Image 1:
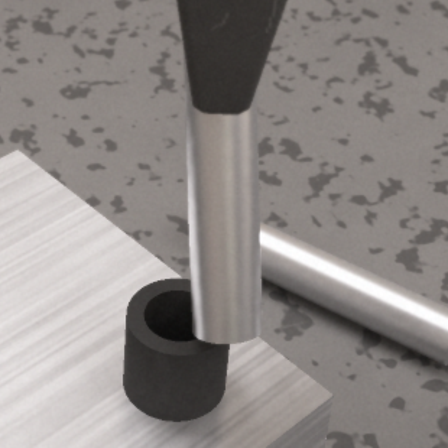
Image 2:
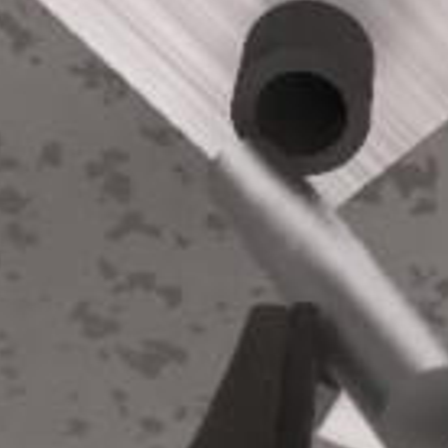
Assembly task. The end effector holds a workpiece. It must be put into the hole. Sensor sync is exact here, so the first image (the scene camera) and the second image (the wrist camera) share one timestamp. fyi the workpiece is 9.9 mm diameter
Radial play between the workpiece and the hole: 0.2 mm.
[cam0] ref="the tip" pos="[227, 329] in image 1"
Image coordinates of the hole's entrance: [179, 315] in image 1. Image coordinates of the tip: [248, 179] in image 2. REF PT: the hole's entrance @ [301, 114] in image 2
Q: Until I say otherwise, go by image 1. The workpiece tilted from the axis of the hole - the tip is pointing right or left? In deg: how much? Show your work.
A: Tip at [227, 329]
30 mm back along its center line: [221, 123]
If it were straight, that would be at [244, 163]
The difference has a component of 25.8 px left
At about 7.52 px/mm, that's 25.8 / 7.52 = 3.4 mm
Its tail end leans asin(3.4 / 30) = 7° that way, so its tip points right
Answer: Right, 7°

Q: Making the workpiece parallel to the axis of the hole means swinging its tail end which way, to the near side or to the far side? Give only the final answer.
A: Near side

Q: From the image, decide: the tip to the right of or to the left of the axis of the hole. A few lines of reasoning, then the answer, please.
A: Tip at [227, 329], hole at [179, 315]
Gap along the axis ≈ 3.2 mm
Pushed straight in, it lands at [225, 346]
Its miss has a component of 48.9 px right
Scale that way ≈ 6.95 px/mm
Offset = 48.9 / 6.95 = 7.0 mm
Answer: Right

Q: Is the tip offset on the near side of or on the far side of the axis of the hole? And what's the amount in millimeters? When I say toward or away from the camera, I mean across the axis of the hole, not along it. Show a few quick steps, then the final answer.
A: Image 1: tip at [227, 329], hole at [179, 315]
Image 2: tip at [248, 179], hole at [301, 114]
Let g be the gap along the axis, d the offset away from image 1's camera, and s the offset to the right in image 1
s ≈ 7.0 mm
In image 1 it looks -1.4 mm out along the axis: 0.71 g + 0.71 d - 0.02 s = -1.4
In image 2 it looks -4.6 mm across the axis (right is positive): 1.0 d + 0.07 s = -4.6
Solving: g = 3.3 mm, d = -5.1 mm
Answer: Near side, 5.1 mm

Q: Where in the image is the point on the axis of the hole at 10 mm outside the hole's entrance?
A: [183, 264]

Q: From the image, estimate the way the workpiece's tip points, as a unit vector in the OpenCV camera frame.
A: [0.03, 0.98, 0.18]

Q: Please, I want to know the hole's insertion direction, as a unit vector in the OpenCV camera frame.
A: [-0.06, 0.84, 0.54]

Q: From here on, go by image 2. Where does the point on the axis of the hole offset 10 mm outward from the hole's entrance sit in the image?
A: [294, 157]

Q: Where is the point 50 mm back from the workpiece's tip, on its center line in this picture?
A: [422, 402]

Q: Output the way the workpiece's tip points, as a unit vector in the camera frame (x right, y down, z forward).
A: [-0.40, -0.47, 0.78]

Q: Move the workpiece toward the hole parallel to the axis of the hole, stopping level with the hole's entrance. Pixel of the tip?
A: [251, 165]
